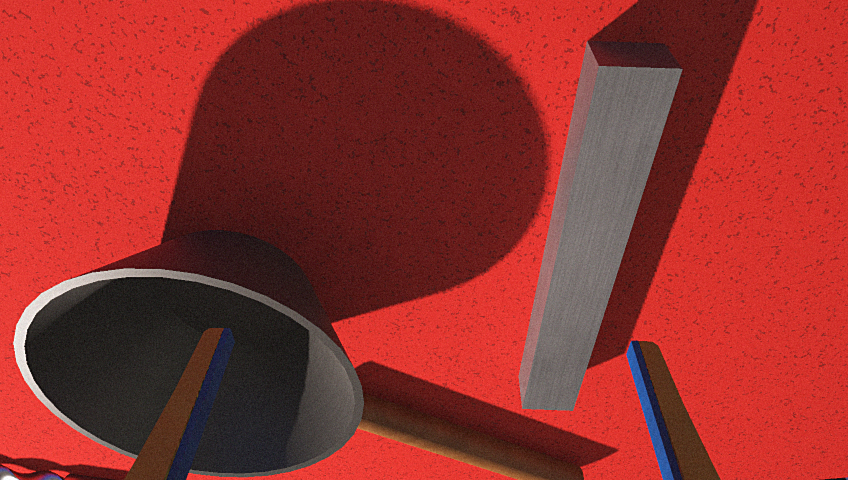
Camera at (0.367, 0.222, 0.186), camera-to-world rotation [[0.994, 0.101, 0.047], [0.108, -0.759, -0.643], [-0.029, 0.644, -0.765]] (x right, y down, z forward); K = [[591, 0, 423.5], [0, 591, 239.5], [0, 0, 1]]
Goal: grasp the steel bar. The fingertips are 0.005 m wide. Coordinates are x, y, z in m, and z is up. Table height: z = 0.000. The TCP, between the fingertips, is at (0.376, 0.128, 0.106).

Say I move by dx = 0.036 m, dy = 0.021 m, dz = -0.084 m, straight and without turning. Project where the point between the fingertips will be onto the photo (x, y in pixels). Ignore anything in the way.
(565, 86)

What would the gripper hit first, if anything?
Nothing

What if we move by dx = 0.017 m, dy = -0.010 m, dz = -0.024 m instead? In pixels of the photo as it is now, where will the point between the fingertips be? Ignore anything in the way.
(494, 299)

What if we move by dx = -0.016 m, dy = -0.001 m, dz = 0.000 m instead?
(354, 335)

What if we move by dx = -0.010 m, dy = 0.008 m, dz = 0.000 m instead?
(386, 309)

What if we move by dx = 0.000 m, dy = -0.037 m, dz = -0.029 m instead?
(417, 344)
